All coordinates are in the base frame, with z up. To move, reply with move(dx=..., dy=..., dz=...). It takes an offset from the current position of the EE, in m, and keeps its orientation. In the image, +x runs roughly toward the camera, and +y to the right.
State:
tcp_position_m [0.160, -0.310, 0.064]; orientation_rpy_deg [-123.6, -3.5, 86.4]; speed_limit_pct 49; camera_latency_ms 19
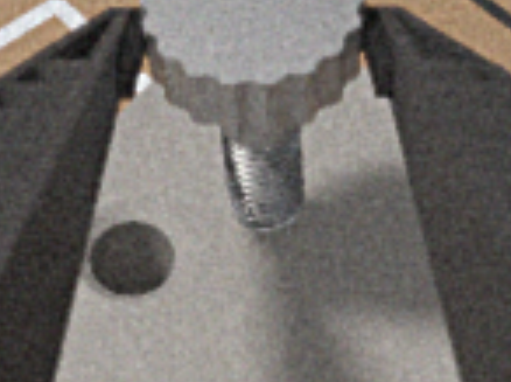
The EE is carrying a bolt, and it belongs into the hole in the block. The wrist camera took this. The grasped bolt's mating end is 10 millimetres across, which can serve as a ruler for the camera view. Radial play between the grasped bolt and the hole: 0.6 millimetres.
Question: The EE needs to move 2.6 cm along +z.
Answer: move(dx=0.000, dy=0.000, dz=0.026)
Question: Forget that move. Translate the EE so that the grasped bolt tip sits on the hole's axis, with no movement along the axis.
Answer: move(dx=0.004, dy=-0.017, dz=0.000)
